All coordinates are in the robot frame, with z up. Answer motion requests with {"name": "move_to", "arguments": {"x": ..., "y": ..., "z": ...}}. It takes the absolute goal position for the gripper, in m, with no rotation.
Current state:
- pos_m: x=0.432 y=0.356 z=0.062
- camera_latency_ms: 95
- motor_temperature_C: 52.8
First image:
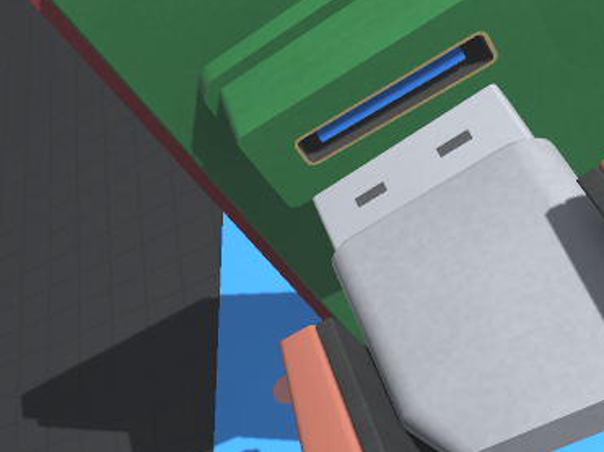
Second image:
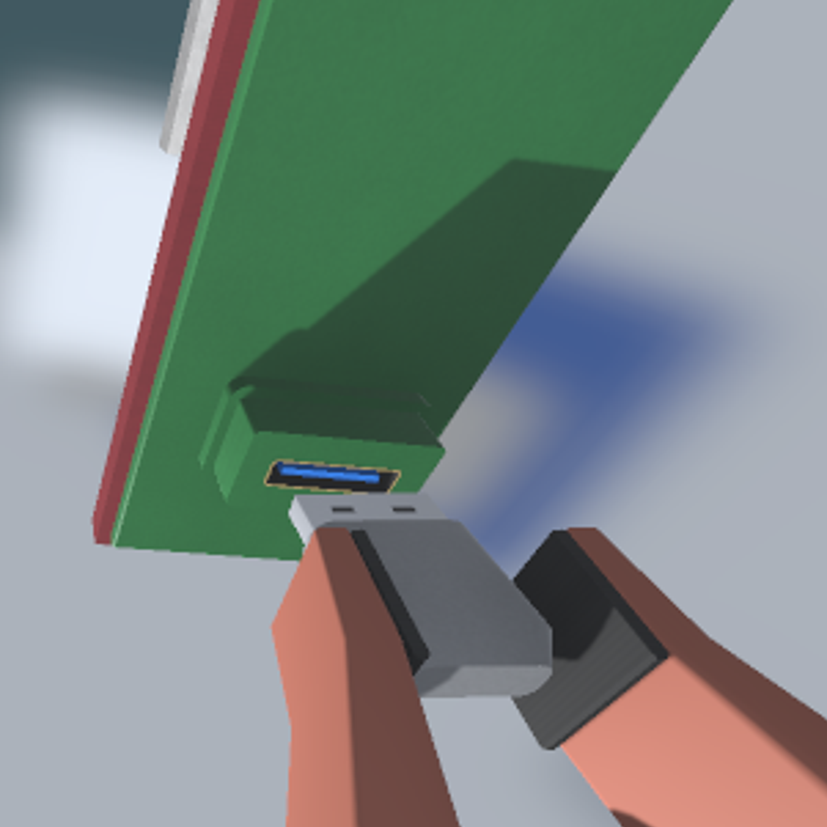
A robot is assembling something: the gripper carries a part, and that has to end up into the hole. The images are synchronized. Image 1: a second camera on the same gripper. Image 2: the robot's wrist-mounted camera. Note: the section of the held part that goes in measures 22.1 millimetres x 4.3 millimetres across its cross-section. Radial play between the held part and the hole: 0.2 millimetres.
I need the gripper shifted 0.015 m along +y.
{"name": "move_to", "arguments": {"x": 0.432, "y": 0.371, "z": 0.062}}

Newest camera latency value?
95 ms
